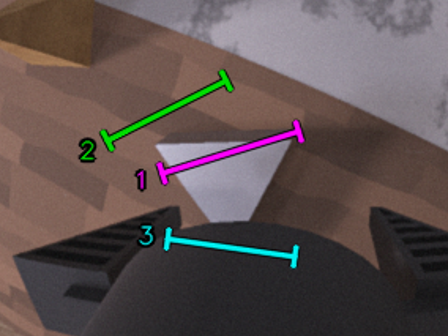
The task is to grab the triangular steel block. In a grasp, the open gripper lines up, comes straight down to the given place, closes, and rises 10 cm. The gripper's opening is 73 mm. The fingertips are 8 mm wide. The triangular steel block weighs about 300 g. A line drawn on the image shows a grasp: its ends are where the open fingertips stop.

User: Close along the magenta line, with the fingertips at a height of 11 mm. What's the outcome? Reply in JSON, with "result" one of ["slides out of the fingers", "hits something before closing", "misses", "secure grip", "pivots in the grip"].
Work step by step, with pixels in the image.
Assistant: Open fingertips: [162, 173] and [298, 131]
Way in: clear.
The fingers overlap it by 11 mm from their tips.
Width at the pads: 59 mm
Once gripped, the pads press on it about 5° from head-on.
Weight: about 300 g
Center of mass: [228, 173], 14 mm horizontally from the middle of where it's gripped
The pads can hold that.
Answer: {"result": "secure grip"}
